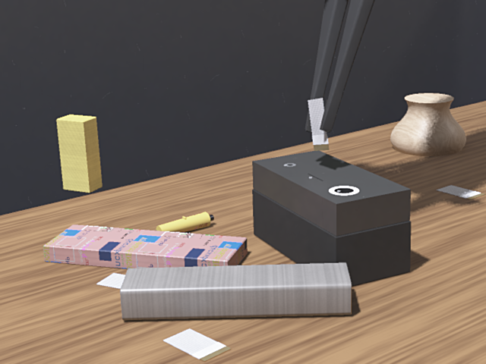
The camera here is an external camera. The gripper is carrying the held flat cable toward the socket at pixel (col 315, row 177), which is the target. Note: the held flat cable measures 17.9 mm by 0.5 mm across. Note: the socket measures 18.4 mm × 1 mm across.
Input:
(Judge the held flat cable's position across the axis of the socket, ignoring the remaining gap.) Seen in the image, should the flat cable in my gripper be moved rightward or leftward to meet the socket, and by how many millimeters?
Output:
Leftward, 3.9 mm
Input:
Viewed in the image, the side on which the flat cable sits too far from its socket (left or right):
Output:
Right
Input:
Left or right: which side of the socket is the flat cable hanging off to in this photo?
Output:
right
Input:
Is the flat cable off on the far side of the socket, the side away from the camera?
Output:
Yes
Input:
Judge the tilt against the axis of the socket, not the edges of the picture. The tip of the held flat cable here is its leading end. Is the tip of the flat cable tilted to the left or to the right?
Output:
The tip is tilted to the right.
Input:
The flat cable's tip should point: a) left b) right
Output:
a
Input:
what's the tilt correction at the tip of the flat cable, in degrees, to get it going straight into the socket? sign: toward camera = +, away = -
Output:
-13°
